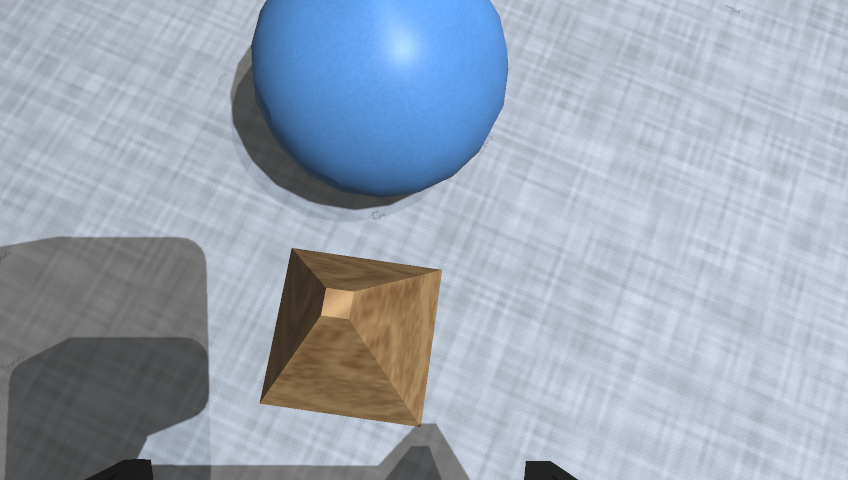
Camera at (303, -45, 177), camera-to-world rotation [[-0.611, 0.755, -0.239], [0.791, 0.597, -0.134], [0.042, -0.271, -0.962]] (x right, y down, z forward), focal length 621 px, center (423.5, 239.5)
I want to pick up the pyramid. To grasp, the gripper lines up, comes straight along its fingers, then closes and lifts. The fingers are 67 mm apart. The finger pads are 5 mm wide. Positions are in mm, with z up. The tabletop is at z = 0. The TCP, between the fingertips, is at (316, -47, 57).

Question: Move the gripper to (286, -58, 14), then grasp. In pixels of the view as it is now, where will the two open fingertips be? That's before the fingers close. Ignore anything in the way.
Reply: (270, 328) and (525, 331)

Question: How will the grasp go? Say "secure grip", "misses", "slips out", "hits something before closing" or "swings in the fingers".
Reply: secure grip

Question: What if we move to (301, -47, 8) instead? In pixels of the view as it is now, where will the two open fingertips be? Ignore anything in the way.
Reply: (267, 402) and (522, 404)

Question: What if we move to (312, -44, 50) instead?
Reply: (190, 457) and (538, 458)
